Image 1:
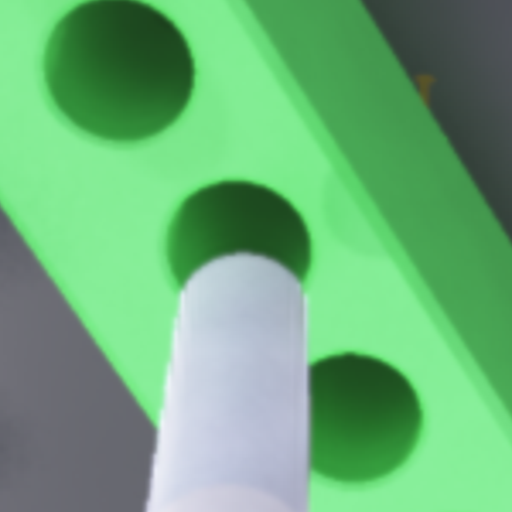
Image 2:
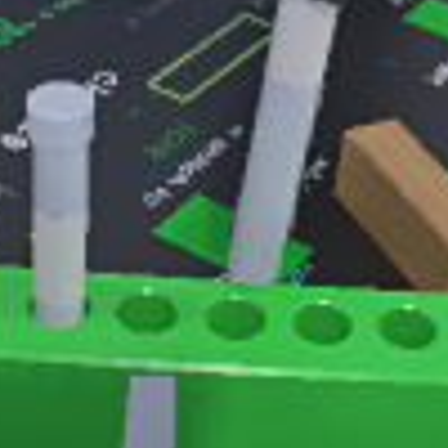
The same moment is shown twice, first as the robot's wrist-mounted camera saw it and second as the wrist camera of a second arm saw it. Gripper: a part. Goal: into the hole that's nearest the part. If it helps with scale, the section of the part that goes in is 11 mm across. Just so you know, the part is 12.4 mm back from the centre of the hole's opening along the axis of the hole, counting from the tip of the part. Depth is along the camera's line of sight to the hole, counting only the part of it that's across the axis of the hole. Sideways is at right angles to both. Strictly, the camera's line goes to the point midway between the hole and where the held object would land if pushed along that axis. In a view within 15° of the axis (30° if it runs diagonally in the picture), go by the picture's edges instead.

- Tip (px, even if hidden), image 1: (244, 311)
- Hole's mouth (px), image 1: (238, 250)
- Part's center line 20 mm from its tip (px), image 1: (237, 399)
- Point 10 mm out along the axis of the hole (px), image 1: (220, 285)
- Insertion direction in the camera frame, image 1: [-0.08, -0.31, 0.95]
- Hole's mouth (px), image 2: (234, 316)
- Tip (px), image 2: (251, 271)
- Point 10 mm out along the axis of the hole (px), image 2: (239, 283)
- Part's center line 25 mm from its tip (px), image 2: (272, 173)
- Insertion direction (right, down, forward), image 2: [-0.07, 0.79, 0.61]
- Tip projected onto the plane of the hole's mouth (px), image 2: (246, 313)
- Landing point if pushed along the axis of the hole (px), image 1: (264, 266)
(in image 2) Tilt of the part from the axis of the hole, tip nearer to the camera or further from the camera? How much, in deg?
6° nearer
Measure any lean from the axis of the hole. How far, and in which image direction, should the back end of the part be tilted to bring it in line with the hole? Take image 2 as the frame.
4° to the left
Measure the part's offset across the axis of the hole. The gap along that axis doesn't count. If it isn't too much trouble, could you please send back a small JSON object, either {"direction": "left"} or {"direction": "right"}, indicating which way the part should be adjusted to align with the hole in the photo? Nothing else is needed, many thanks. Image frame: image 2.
{"direction": "left"}
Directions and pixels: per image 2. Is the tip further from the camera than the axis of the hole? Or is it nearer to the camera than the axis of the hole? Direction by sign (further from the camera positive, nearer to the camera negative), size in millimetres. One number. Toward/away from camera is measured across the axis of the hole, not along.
1.5
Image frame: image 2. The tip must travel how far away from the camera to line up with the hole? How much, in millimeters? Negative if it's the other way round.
-1.5
